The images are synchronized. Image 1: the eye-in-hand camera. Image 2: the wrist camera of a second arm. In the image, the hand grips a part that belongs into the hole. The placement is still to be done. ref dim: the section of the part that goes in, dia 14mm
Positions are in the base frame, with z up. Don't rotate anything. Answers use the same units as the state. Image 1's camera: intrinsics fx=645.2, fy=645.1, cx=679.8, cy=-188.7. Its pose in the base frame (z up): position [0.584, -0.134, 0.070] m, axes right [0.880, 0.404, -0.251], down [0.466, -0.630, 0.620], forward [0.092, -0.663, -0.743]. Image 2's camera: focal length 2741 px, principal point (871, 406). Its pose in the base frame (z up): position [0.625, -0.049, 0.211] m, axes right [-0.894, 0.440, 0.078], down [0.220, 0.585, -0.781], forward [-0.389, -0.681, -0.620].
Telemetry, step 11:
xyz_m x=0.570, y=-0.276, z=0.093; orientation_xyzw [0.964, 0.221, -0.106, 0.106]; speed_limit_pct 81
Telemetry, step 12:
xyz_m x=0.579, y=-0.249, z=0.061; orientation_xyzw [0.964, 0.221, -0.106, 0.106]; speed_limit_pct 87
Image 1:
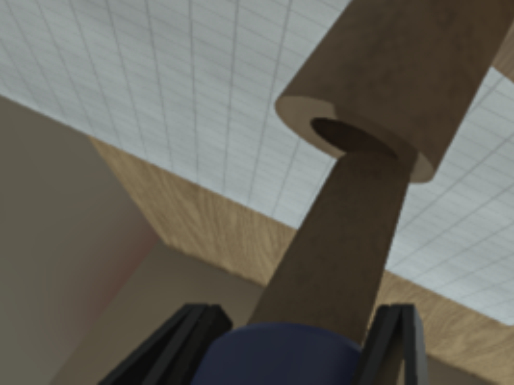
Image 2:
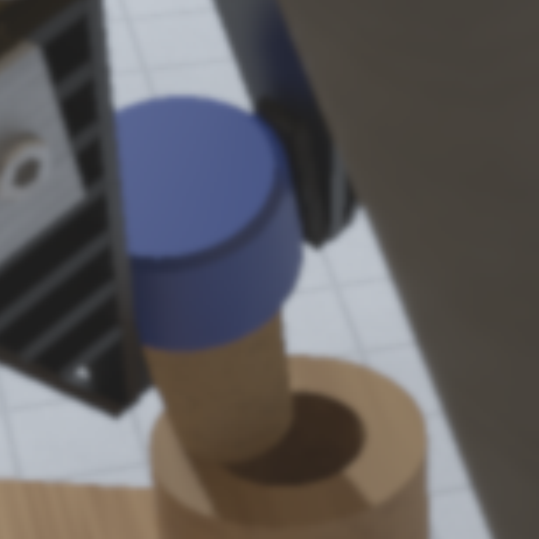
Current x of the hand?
0.579 m
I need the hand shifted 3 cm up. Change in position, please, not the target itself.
x=0.000, y=0.000, z=0.030
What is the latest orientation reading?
[0.964, 0.221, -0.106, 0.106]
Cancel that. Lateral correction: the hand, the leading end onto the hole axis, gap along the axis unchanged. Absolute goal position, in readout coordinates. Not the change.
x=0.574, y=-0.246, z=0.061
